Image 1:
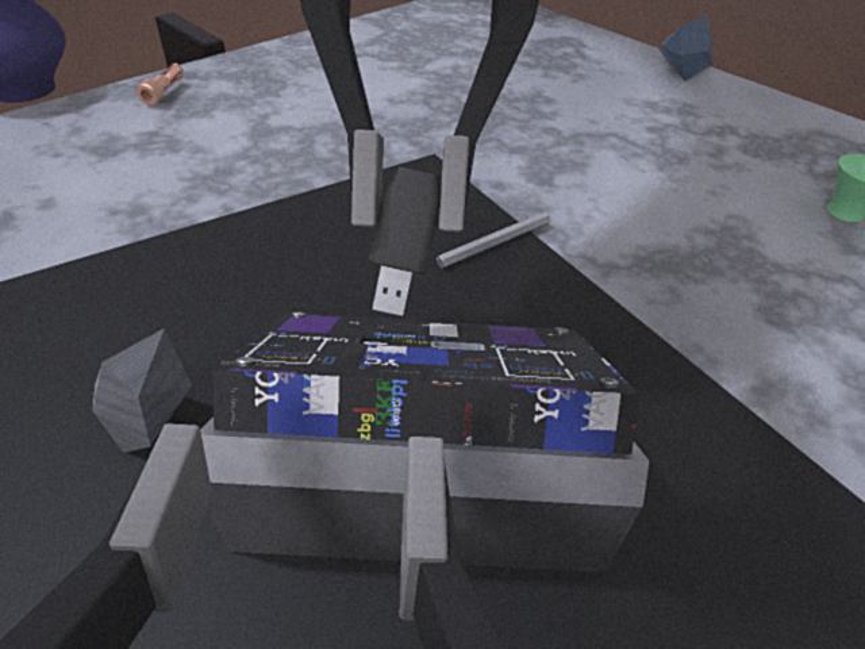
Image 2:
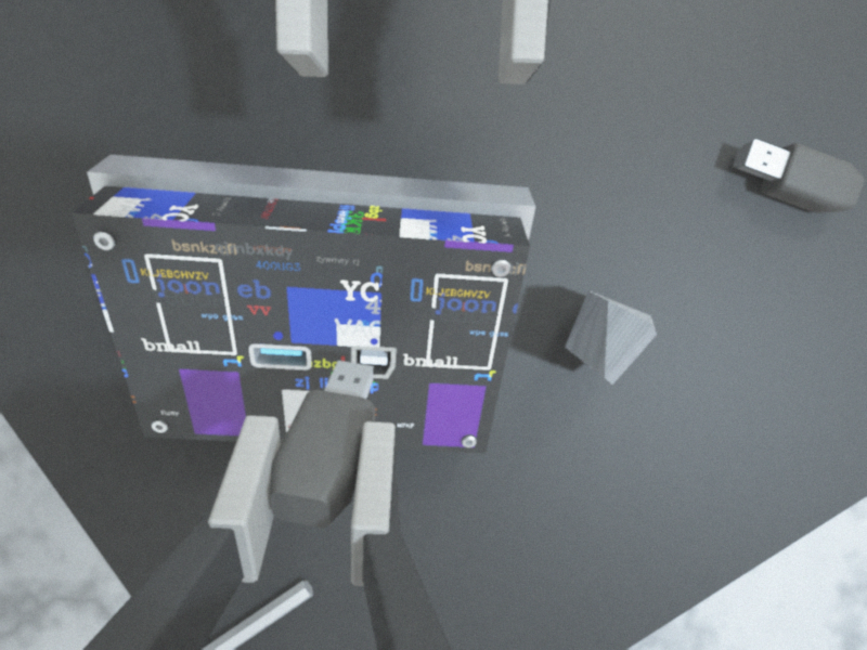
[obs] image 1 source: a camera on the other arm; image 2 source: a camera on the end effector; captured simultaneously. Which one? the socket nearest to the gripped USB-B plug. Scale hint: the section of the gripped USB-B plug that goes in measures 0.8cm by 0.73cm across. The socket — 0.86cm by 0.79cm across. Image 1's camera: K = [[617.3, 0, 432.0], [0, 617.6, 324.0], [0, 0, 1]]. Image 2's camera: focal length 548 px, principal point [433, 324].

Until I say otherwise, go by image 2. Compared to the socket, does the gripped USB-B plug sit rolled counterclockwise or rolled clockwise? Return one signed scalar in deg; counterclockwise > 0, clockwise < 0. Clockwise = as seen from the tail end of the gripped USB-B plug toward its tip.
0.0

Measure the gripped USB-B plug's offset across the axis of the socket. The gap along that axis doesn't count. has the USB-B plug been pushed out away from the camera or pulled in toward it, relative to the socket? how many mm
pulled in toward the camera, 3.8 mm

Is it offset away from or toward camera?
Toward

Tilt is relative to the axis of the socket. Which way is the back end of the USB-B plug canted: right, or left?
It's canted left.

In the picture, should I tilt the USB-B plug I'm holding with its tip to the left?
Yes
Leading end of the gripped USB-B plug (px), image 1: [388, 310]
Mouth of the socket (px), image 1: [375, 340]
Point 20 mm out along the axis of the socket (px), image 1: [378, 268]
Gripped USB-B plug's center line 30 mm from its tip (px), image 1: [412, 198]
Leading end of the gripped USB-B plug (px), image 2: [355, 375]
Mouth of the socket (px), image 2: [373, 362]
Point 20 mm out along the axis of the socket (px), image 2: [366, 421]
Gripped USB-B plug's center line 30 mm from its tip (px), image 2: [313, 479]
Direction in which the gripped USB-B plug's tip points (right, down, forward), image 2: [0.15, -0.56, 0.81]
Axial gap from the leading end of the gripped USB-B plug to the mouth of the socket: 9.6 mm
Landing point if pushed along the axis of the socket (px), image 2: [359, 348]
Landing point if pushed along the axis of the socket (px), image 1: [386, 345]
